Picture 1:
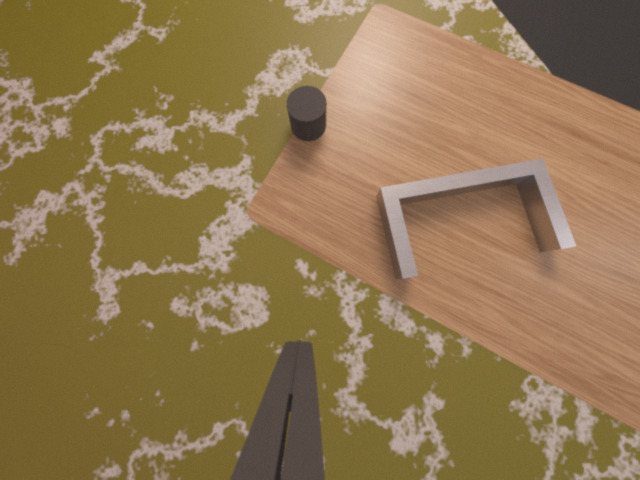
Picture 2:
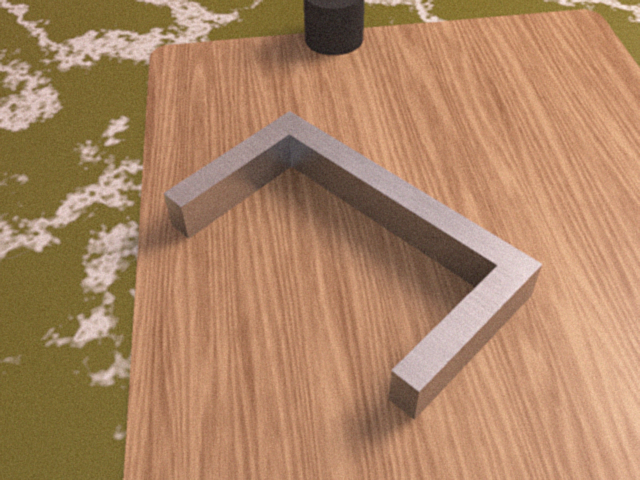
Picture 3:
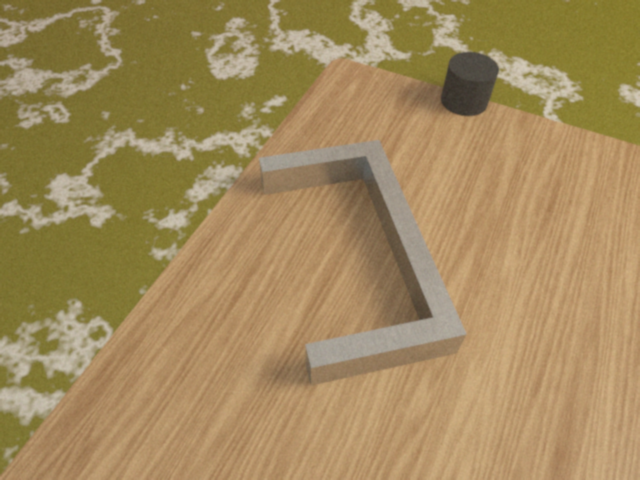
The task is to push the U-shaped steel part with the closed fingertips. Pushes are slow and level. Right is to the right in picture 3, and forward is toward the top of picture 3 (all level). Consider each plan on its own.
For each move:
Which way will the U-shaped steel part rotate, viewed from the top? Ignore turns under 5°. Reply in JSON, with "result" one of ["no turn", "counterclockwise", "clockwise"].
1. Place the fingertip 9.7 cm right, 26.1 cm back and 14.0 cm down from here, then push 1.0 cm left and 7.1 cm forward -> {"result": "clockwise"}
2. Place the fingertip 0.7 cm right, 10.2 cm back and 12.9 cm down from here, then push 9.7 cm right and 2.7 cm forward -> {"result": "clockwise"}
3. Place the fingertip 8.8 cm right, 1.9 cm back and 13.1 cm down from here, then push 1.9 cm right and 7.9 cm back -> {"result": "no turn"}
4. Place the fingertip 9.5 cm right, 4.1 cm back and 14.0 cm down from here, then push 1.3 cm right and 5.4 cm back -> {"result": "no turn"}
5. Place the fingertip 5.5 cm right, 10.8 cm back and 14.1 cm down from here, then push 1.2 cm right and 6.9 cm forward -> {"result": "clockwise"}
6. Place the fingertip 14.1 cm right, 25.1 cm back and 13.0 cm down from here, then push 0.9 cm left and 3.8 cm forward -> {"result": "no turn"}
